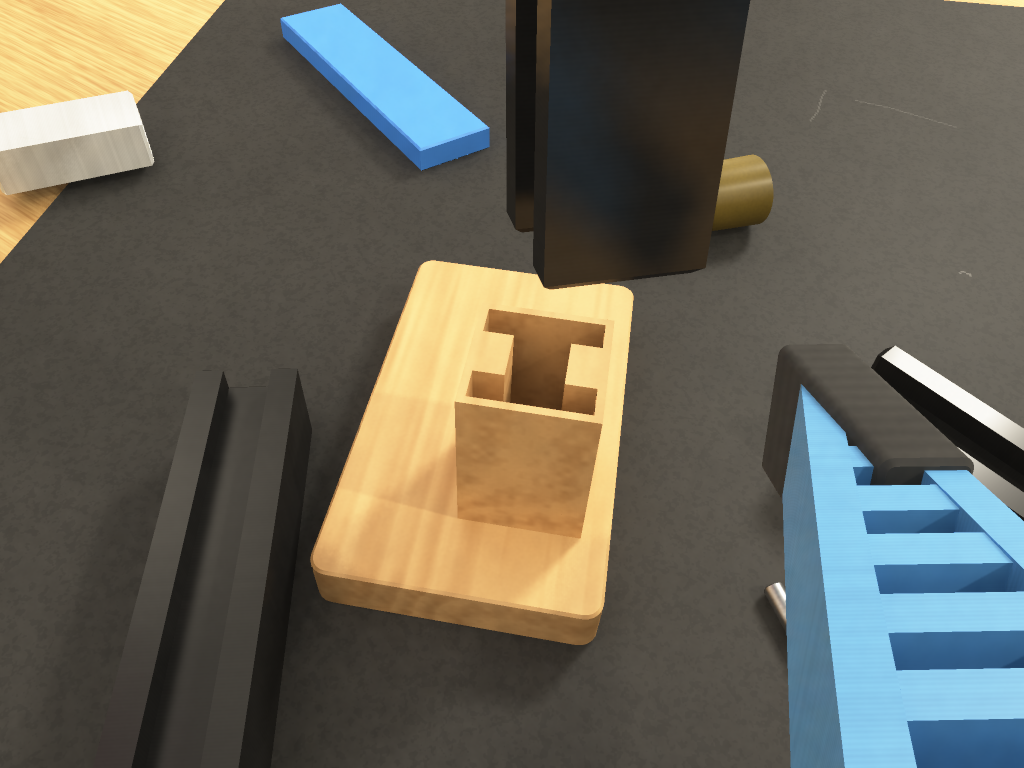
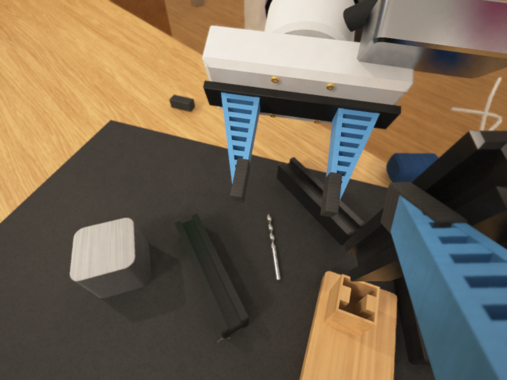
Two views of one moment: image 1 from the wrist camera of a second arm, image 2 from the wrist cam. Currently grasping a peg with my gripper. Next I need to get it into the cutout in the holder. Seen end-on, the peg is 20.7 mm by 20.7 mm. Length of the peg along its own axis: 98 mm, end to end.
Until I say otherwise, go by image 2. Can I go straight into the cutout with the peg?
Not yet. Tilt the peg's tail end 10.6° toward the top of the picture, pivoting on its tip. Roll it 21.9° clockwise, as seen from its tail end. Shift the peg 4 mm to the right and 10 mm toward the bottom of the picture. Then slide it straight in.
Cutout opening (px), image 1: (538, 359)
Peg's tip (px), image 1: (599, 246)
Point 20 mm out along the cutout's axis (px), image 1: (546, 268)
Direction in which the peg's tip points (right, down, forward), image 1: [0.00, 0.79, 0.61]
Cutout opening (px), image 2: (358, 298)
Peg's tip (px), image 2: (365, 261)
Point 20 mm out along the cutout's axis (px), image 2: (369, 287)
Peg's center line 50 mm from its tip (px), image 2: (416, 232)
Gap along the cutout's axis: 32 mm
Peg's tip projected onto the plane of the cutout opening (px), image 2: (348, 281)
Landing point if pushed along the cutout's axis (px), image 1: (576, 401)
